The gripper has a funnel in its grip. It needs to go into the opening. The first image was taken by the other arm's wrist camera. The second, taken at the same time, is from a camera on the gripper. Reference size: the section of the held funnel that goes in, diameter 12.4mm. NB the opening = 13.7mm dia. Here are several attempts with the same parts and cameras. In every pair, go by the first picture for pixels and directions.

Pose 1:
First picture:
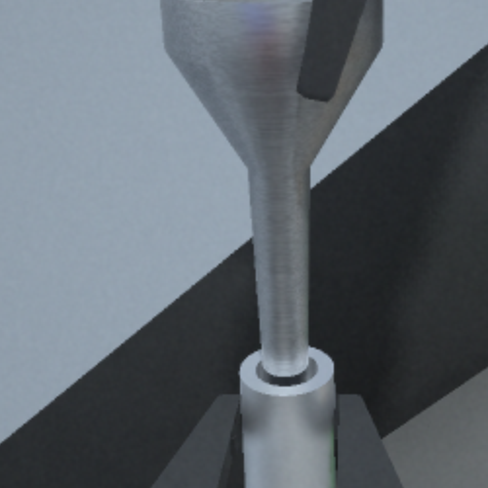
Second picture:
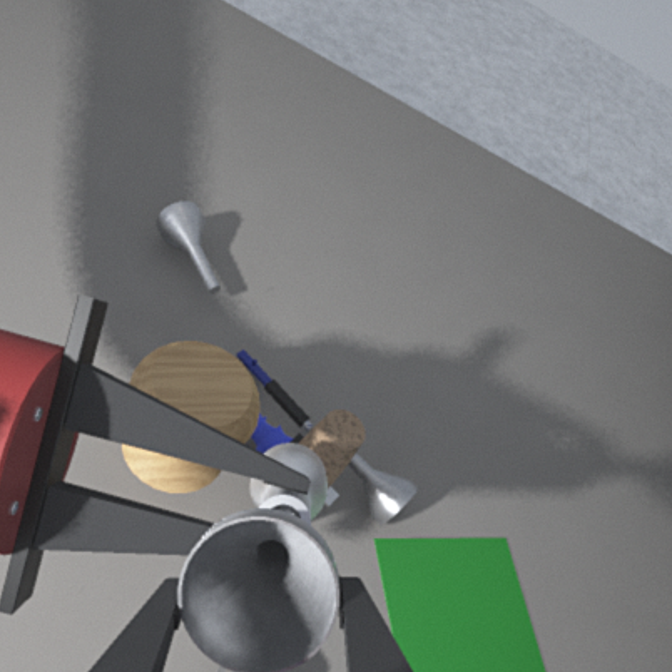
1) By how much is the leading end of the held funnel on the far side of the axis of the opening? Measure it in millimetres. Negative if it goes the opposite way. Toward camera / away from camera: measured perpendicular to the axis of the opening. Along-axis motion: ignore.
-0.1
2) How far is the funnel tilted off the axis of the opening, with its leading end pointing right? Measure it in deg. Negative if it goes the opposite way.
0.3
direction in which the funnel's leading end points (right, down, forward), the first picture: [0.00, 0.93, 0.36]
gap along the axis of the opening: 1.3 mm

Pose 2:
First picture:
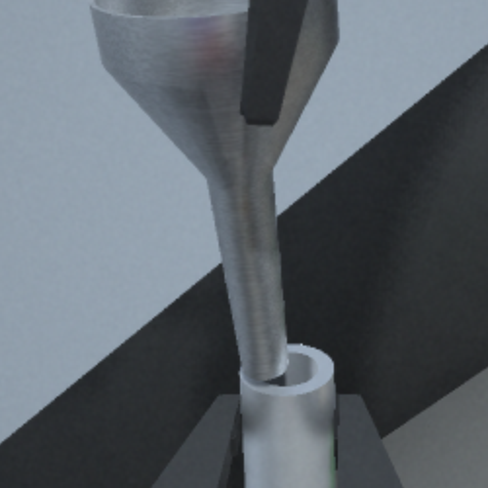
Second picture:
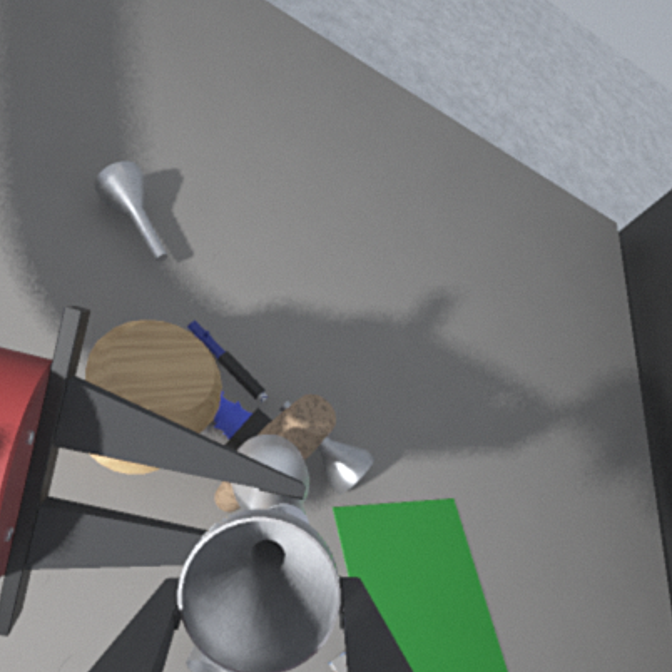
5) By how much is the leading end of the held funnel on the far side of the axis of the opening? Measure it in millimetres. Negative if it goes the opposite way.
-3.7
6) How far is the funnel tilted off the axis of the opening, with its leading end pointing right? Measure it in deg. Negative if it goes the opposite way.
4.2
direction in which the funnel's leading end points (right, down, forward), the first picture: [0.06, 0.89, 0.46]
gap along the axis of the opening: 3.6 mm

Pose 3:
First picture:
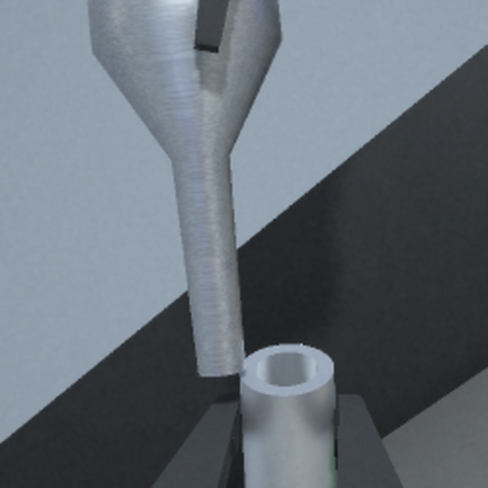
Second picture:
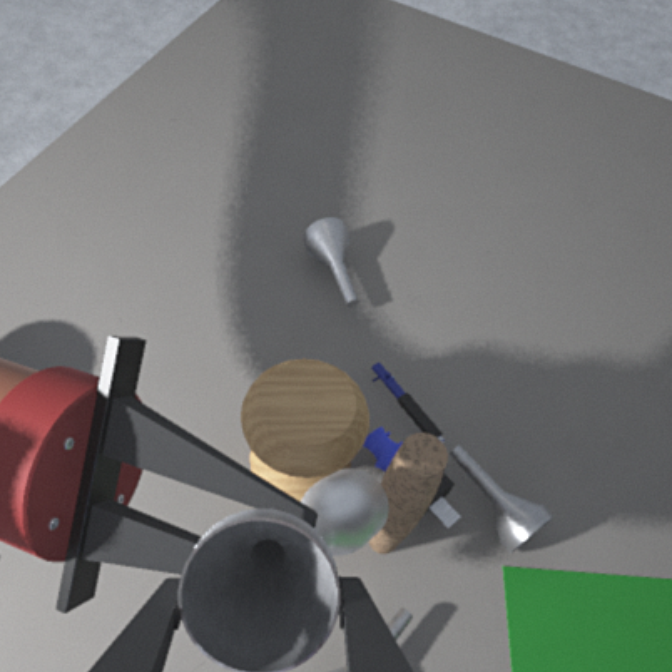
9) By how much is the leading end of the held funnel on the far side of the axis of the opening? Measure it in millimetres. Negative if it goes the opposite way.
-2.4
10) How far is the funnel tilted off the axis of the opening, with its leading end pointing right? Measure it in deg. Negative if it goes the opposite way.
3.4
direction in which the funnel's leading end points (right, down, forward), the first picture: [0.11, 0.99, -0.03]
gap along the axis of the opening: 2.0 mm
